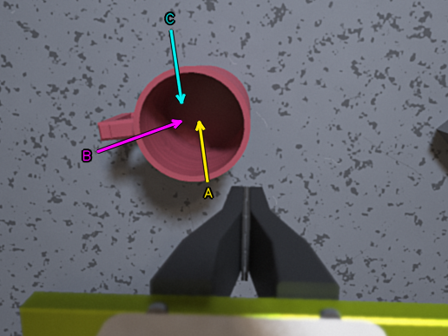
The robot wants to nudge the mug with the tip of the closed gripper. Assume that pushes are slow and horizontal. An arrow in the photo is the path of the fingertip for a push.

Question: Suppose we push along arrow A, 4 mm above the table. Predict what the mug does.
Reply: It slides along with almost no turn.

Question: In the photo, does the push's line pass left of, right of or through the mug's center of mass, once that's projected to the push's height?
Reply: Through it

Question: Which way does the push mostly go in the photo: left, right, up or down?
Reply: up
